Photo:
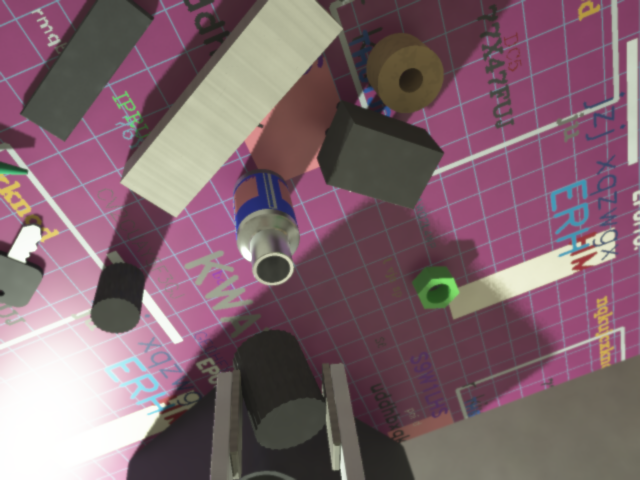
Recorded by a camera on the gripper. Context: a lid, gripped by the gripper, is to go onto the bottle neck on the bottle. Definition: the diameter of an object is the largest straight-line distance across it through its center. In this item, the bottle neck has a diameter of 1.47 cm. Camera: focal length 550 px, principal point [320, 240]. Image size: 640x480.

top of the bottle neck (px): [273, 269]
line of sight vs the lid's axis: 50°
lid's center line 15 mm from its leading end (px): [281, 394]
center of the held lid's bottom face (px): [266, 354]
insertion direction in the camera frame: [-0.17, -0.56, 0.81]
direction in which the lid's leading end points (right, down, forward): [-0.35, -0.56, 0.75]
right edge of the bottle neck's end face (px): [294, 266]
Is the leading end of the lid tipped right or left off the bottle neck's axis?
left
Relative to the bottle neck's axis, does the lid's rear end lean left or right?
right
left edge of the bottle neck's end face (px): [252, 272]
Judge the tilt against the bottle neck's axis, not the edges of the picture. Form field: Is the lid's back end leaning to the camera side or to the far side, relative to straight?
The back end leans 3° to the far side.
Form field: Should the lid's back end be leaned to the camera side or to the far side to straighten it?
The back end should be leaned 3° to the camera side.
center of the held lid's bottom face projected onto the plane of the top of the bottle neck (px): [255, 270]
